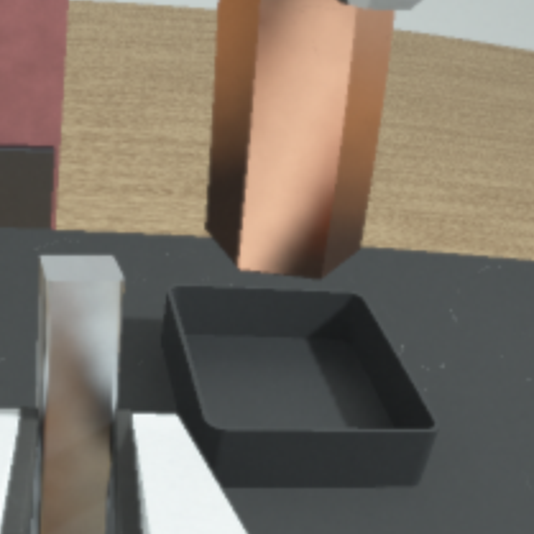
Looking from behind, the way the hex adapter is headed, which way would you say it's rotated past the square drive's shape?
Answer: Clockwise.

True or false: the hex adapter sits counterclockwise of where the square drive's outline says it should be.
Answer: False.

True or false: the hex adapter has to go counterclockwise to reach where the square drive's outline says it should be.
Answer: True.

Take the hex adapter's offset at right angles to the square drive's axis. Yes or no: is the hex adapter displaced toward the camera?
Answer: No

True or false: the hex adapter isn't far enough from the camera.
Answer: False

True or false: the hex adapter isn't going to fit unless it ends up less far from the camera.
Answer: True

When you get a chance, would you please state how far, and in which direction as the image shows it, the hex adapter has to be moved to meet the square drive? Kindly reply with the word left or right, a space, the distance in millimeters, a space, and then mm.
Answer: left 25 mm

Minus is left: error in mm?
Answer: 25 mm

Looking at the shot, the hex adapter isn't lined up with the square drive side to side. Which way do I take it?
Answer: Left

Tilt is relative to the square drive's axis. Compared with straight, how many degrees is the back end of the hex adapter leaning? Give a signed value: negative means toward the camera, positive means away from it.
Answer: -12°
